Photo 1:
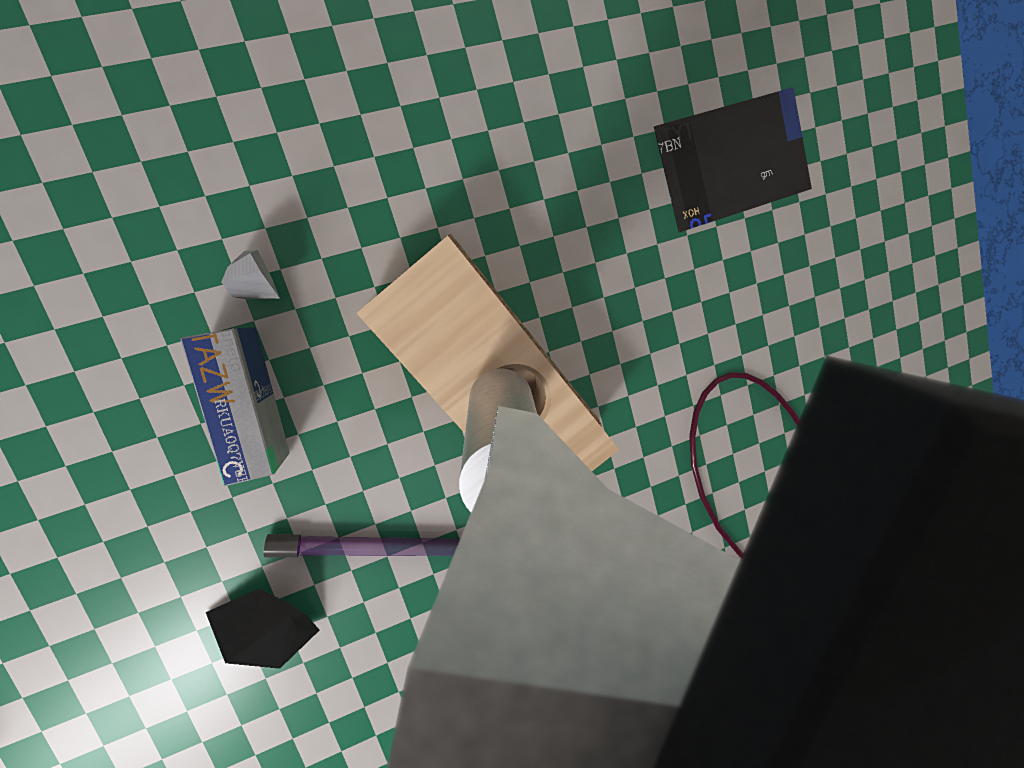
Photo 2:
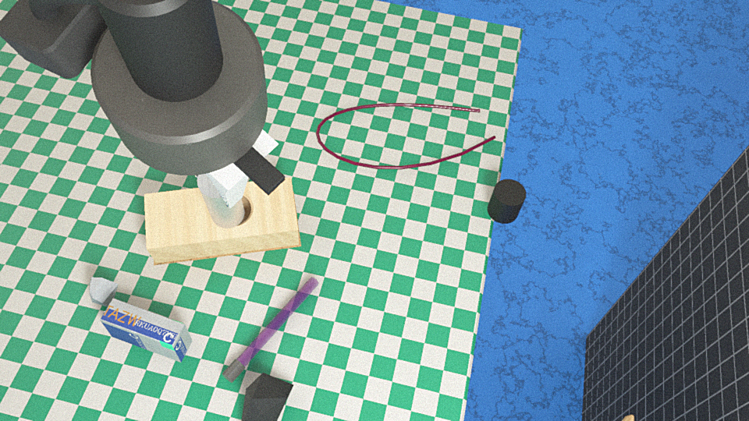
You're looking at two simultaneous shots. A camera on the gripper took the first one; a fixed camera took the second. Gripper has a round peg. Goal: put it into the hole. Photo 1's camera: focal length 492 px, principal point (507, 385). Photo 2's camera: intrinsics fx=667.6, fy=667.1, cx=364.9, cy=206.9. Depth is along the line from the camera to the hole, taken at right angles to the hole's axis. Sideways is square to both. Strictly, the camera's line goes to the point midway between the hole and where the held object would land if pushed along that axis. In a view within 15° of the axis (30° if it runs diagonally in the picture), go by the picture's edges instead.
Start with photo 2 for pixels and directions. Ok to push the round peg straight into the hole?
No. Swing the round peg's tail end 5.3 degrees further from the camera, pivoting on its leading end. Move the round peg 5.4 mm to the right and 3.1 mm further from the camera. Then slide it straight in.
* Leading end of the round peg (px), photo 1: (500, 398)
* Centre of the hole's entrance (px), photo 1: (514, 400)
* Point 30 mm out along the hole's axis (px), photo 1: (524, 421)
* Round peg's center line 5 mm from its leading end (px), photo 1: (501, 402)
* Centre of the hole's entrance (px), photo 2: (233, 208)
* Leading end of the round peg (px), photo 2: (227, 212)
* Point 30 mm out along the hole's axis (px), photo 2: (229, 192)
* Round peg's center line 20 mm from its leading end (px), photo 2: (225, 204)
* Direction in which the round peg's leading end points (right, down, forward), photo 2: [-0.09, 0.31, 0.95]
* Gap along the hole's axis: 1.4 mm
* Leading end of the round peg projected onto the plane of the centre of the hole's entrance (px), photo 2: (227, 213)
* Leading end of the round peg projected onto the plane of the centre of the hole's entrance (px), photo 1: (500, 397)

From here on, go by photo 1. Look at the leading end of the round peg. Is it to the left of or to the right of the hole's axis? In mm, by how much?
5.2 mm left
